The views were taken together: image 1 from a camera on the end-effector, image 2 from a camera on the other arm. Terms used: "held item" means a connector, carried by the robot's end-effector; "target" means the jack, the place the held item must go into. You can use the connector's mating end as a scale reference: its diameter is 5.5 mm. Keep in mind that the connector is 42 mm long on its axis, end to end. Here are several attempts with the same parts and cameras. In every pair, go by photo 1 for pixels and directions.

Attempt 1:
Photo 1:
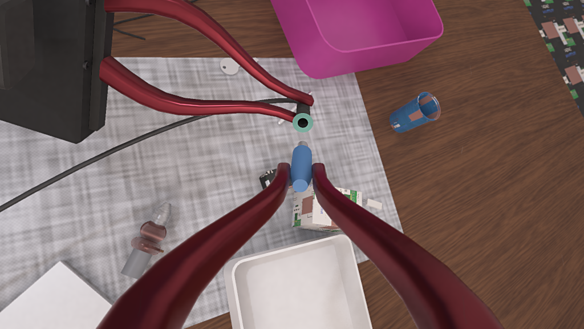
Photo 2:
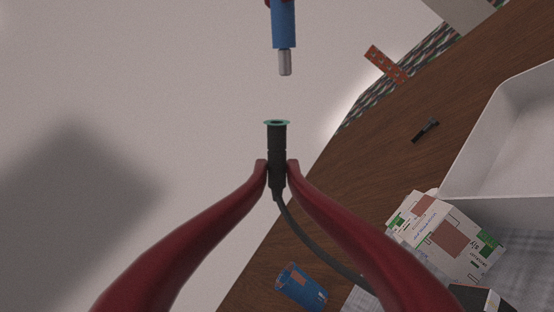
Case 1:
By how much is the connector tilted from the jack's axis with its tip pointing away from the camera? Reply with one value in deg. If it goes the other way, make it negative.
3.4

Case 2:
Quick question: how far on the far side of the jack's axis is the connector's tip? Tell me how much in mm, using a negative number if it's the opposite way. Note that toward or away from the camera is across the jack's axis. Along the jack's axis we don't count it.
4
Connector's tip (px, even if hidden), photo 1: [302, 145]
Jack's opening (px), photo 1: [302, 122]
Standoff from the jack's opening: 20 mm

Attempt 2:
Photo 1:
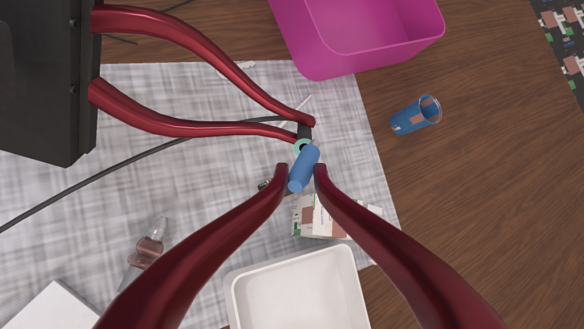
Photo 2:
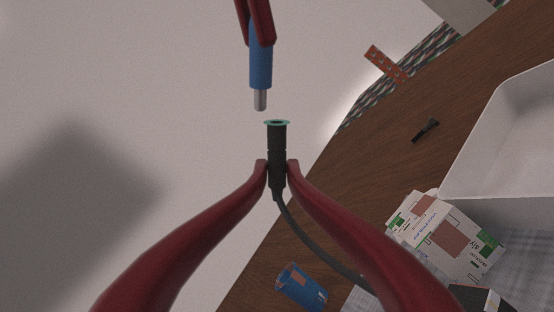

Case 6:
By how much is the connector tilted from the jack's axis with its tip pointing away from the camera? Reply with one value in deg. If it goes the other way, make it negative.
3.0

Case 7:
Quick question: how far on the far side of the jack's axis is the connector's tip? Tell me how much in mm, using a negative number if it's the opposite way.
-5
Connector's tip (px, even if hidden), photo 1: [315, 143]
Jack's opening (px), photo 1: [304, 148]
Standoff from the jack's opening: 5 mm

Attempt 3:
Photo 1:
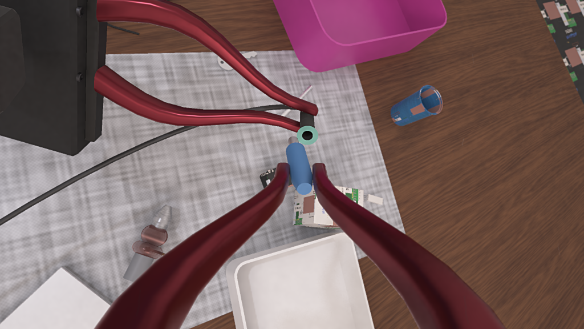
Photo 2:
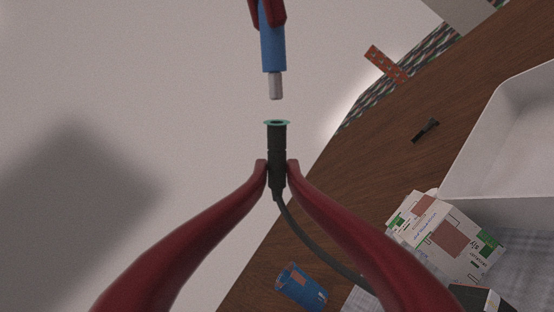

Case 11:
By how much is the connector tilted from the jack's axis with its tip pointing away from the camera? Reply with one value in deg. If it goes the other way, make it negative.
0.3

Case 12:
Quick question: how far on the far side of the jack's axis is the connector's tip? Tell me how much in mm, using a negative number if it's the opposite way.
-3
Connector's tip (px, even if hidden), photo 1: [292, 140]
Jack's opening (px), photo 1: [307, 135]
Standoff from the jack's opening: 11 mm
